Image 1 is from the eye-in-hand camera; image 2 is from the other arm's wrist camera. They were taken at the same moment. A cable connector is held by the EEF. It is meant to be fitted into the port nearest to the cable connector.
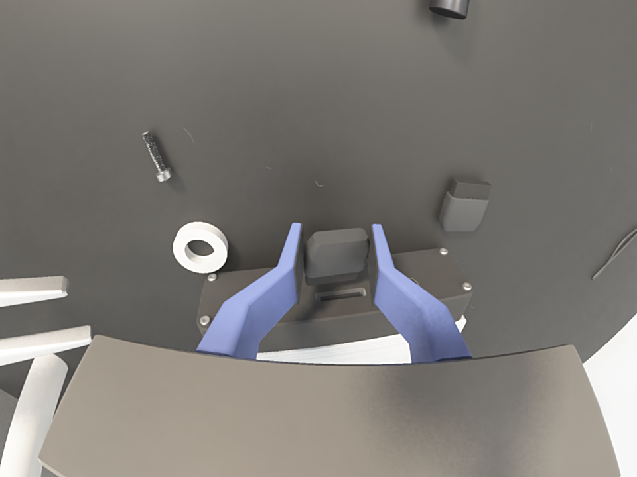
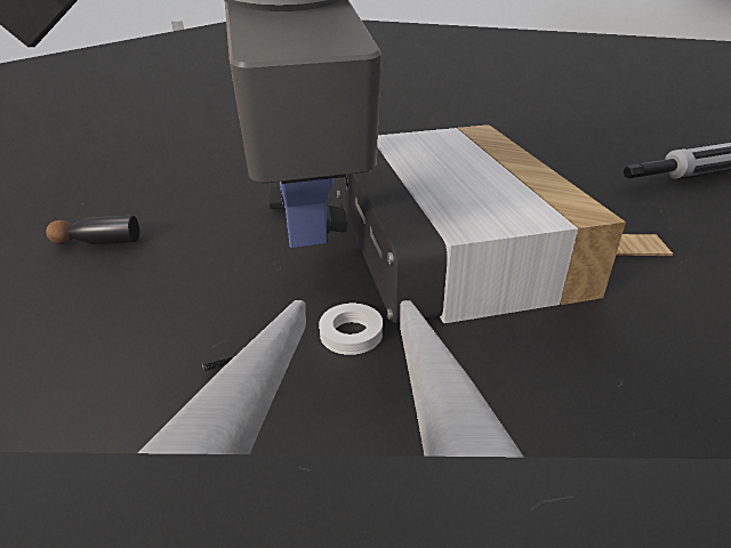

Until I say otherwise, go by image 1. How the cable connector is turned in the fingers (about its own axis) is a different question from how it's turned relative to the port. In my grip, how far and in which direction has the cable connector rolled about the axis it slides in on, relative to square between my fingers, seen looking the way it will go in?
16° counterclockwise

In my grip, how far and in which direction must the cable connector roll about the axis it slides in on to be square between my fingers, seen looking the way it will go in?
16° clockwise

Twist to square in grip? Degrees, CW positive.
+16°

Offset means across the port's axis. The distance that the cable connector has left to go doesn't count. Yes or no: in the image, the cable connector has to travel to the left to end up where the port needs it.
No

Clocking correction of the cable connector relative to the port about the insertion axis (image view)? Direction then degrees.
CW 5 deg

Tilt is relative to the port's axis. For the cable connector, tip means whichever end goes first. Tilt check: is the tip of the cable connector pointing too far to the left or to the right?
left

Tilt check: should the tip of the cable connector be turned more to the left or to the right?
right

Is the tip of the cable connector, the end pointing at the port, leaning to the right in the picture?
No

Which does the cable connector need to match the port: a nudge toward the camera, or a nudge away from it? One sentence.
It needs a nudge toward the camera.

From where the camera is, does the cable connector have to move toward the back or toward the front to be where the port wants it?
front

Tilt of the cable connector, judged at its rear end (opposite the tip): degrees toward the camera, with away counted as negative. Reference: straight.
11°
